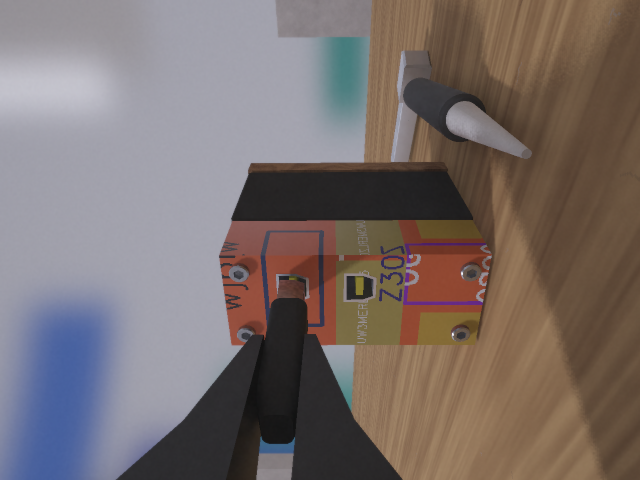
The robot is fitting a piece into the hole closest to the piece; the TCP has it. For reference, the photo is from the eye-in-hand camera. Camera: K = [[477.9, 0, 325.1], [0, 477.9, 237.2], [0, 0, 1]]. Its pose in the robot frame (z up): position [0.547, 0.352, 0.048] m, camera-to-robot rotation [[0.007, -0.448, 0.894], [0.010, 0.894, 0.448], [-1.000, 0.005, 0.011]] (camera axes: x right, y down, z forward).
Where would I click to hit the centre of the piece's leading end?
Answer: (292, 290)

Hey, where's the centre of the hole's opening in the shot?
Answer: (292, 288)

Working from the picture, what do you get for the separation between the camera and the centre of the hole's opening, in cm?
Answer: 14.6 cm

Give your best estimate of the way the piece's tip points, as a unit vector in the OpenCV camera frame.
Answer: [0.01, -0.49, 0.87]

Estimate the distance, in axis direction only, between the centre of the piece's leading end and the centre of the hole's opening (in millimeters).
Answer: 2

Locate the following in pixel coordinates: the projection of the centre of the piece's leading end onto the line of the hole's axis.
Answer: (292, 291)

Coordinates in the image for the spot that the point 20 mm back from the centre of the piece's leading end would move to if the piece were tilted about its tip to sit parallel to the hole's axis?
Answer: (287, 335)

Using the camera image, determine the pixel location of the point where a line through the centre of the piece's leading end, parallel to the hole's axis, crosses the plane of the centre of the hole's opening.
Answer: (292, 287)

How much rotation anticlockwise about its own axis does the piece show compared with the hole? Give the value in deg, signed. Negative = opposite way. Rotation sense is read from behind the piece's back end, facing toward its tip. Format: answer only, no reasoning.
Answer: 0

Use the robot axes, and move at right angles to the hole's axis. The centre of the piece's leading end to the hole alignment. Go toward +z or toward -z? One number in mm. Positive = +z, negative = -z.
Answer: 0

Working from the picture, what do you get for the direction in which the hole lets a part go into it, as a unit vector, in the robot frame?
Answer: [1.00, -0.05, 0.00]

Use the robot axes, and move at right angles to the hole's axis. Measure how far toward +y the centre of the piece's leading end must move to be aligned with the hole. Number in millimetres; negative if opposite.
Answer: 0

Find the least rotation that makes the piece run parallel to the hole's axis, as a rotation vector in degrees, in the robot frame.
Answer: [0, 0, 0]
